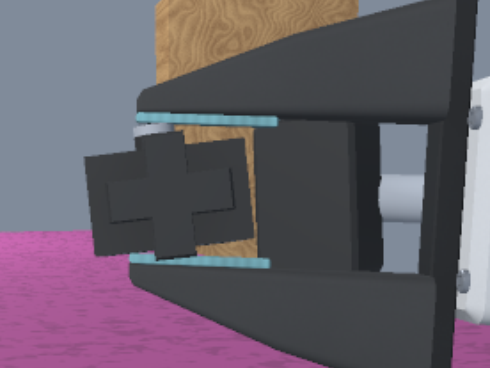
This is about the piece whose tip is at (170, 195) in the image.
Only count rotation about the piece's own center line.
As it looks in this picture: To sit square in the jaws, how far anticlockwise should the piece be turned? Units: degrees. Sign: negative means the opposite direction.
-9
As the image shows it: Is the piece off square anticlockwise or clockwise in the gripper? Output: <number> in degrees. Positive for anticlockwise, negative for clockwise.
9
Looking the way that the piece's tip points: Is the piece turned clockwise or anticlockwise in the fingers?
clockwise
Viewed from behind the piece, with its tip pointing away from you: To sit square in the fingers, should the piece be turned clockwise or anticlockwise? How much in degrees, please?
anticlockwise, 9°
